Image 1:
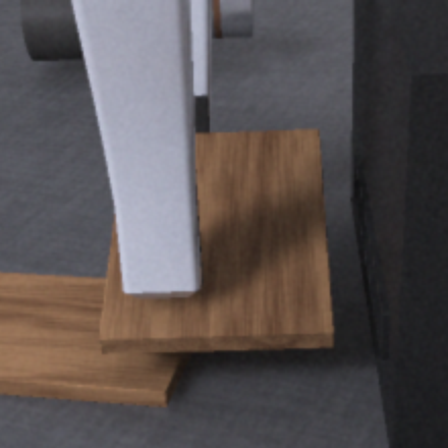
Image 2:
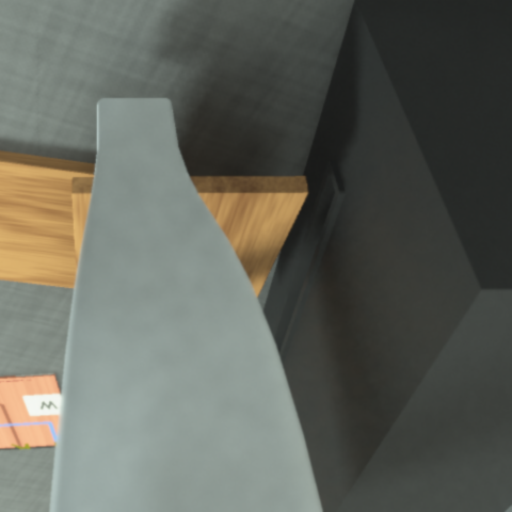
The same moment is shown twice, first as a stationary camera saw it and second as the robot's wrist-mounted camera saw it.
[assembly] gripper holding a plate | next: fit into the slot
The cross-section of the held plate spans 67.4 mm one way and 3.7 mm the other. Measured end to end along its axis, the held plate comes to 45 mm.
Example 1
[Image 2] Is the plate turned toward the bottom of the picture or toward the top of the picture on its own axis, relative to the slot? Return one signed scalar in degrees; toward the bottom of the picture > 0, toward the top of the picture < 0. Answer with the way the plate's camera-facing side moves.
13

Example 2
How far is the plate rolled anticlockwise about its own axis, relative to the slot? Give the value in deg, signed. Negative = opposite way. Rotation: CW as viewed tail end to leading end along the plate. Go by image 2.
-13

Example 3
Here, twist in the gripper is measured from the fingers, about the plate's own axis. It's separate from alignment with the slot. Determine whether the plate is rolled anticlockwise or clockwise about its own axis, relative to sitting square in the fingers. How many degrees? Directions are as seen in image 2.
21° clockwise

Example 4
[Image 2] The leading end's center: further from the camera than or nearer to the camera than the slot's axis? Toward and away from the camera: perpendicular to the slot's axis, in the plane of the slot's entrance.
Nearer

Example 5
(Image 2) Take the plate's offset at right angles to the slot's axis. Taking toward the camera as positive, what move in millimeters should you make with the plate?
-6.6 mm

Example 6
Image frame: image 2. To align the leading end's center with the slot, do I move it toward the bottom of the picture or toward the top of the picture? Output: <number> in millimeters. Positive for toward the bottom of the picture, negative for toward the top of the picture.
5.3

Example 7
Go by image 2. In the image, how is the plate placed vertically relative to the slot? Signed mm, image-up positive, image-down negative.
+5.3 mm
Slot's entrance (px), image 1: (366, 244)
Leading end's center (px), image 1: (325, 228)
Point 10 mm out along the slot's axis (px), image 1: (317, 246)
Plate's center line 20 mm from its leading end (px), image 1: (230, 231)
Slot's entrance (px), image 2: (296, 285)
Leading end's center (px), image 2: (270, 262)
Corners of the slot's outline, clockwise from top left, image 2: (329, 171), (335, 192), (272, 371), (269, 353)
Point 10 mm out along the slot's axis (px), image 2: (254, 285)
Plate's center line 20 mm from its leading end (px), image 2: (183, 263)
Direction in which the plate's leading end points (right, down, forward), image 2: [1.00, 0.00, 0.00]
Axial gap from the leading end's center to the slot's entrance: 7.8 mm
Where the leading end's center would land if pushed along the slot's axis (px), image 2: (304, 262)
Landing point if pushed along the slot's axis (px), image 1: (363, 227)

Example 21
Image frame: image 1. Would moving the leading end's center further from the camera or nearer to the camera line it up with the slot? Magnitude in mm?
7.7 mm nearer
